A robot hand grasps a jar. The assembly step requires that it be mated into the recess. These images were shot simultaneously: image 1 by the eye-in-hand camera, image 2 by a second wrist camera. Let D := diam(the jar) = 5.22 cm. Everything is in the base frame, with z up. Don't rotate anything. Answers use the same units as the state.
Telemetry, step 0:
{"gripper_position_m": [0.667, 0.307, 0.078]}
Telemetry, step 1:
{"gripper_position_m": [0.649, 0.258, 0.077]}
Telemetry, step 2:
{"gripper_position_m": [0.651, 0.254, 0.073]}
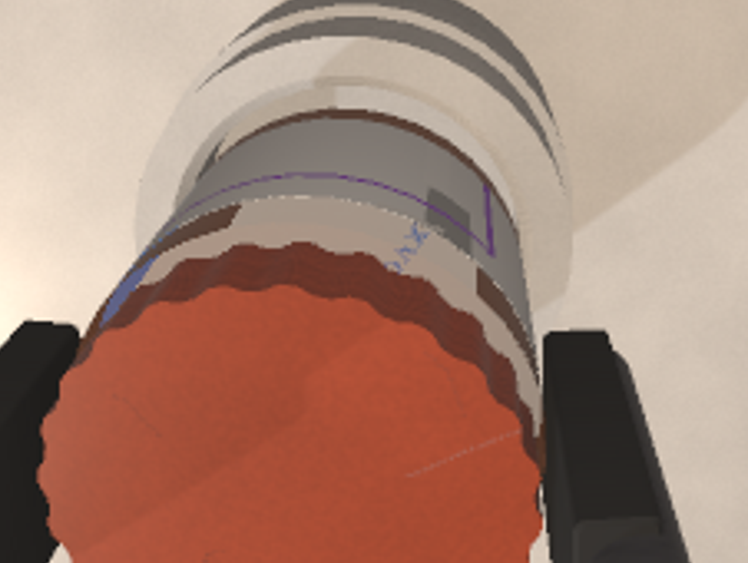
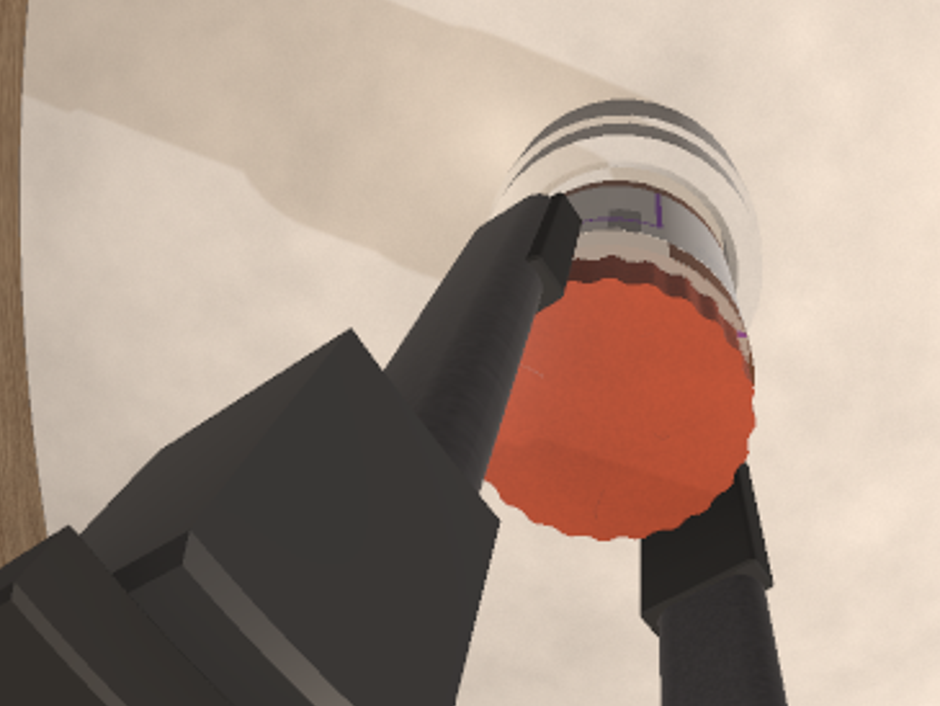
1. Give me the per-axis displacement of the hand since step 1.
[0.002, -0.004, -0.004]

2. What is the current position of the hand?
[0.651, 0.254, 0.073]
